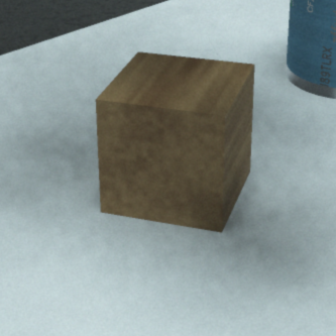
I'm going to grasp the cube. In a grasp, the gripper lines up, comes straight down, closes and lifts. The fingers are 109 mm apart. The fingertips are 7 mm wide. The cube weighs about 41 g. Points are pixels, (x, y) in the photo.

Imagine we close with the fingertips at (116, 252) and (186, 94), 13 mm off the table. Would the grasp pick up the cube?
Yes.
